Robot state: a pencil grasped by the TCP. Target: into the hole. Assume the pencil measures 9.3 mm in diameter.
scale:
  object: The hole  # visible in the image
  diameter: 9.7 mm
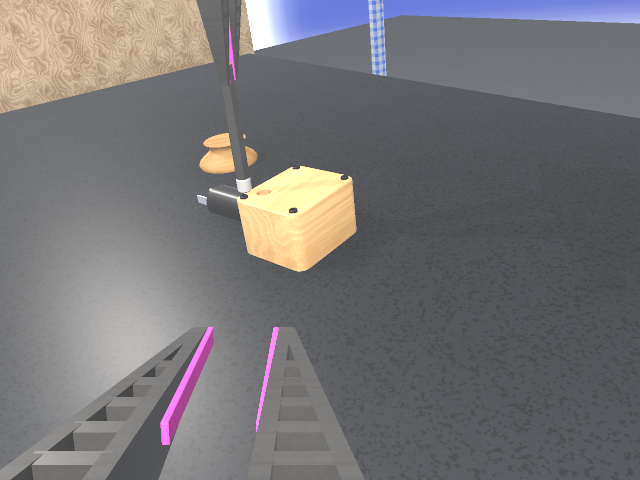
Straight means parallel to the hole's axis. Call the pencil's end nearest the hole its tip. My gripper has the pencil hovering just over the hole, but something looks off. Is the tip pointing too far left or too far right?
Too far left.

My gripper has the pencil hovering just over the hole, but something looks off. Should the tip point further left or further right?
Further right.

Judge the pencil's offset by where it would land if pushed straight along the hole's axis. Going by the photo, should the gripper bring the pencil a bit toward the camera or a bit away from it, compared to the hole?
A bit toward the camera, 4.4 mm.

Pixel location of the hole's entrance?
(264, 191)

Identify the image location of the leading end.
(245, 190)

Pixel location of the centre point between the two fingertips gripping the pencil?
(229, 82)

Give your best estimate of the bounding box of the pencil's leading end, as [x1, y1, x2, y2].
[239, 188, 250, 193]

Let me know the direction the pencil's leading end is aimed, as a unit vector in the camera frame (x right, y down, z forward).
[0.09, 0.88, 0.47]

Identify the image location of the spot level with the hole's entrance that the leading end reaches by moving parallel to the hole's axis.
(245, 192)

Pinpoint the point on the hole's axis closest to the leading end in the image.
(263, 190)

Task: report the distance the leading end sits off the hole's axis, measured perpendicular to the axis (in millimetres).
12.7 mm
